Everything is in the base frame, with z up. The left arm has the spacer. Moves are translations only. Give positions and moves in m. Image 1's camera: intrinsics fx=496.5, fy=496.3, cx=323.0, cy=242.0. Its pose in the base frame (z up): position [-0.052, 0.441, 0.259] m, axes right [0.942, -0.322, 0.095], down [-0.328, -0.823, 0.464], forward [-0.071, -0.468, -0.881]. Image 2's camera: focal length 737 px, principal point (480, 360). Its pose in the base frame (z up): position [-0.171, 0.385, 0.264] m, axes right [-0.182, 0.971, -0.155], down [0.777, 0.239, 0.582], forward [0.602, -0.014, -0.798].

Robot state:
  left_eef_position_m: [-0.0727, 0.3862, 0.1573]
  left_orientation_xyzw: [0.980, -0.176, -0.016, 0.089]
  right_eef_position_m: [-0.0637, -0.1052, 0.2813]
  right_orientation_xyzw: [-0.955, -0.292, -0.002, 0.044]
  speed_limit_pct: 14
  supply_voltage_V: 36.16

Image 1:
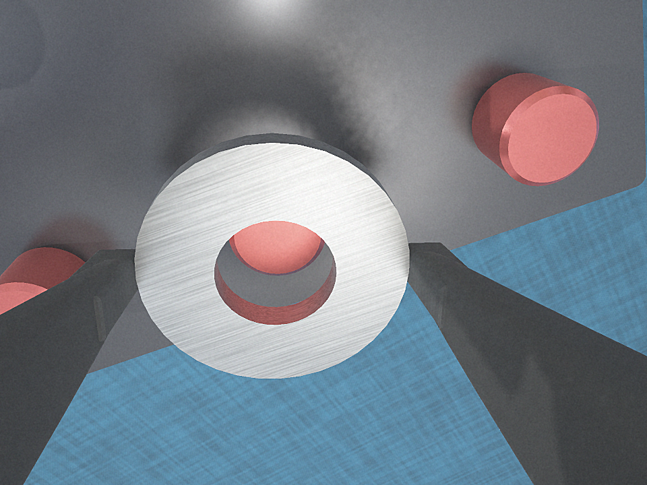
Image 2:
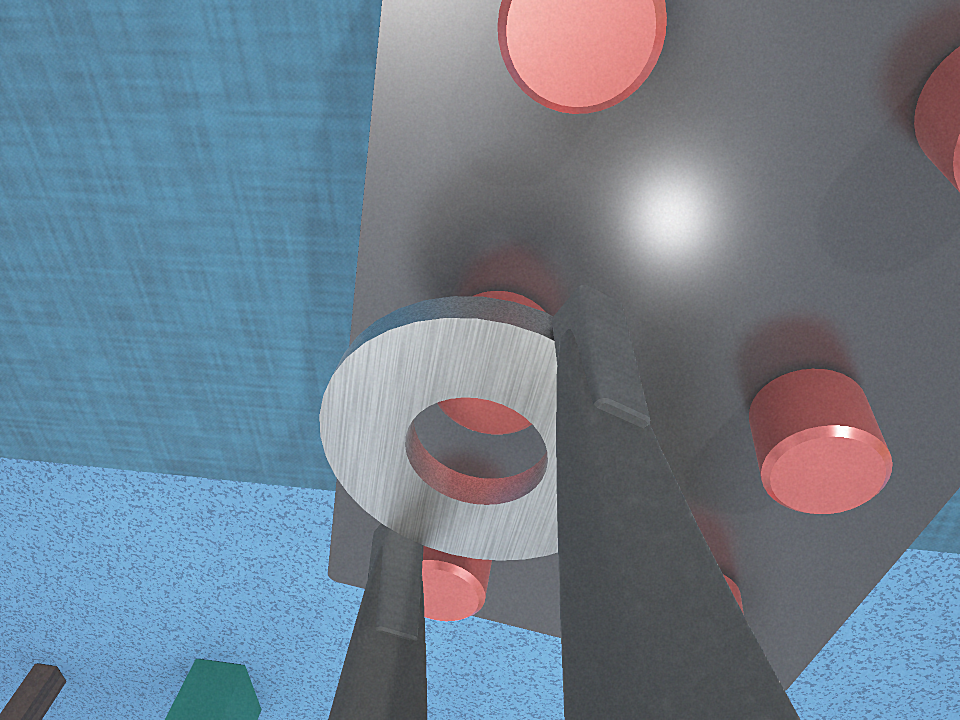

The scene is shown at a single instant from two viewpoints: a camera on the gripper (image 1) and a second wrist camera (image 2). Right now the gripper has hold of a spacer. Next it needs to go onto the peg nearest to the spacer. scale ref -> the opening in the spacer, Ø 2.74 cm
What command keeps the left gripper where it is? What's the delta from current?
[0.0000, 0.0000, 0.0000]
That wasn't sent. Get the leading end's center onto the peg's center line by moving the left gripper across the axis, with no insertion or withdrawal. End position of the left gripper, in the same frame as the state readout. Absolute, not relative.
[-0.0720, 0.3860, 0.1573]
